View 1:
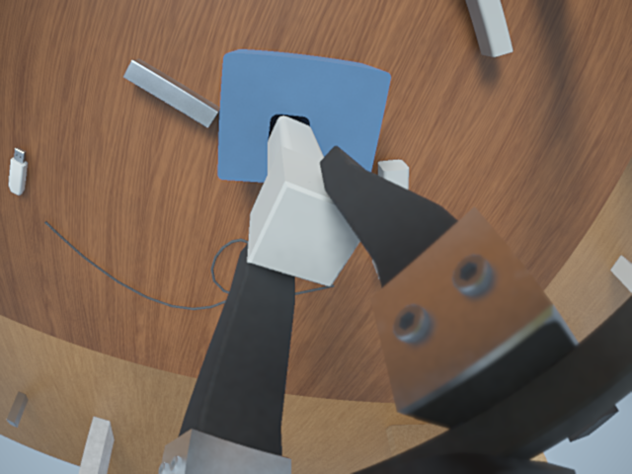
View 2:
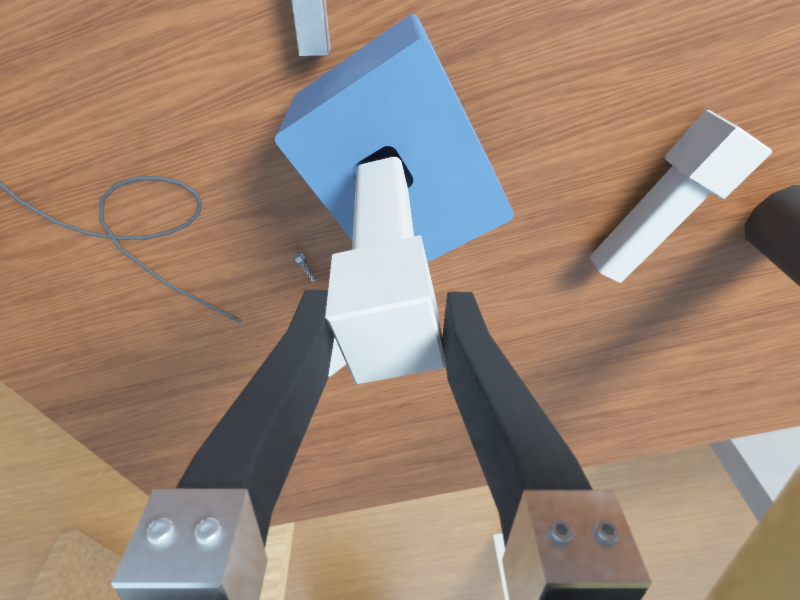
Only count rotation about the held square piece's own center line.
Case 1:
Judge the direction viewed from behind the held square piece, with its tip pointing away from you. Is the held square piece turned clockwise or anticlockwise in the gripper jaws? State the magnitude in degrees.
14° anticlockwise

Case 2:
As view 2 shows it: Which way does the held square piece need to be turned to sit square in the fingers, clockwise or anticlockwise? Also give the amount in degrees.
14° clockwise

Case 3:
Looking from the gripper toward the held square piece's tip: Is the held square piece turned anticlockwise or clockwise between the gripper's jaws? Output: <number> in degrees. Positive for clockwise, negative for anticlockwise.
-14
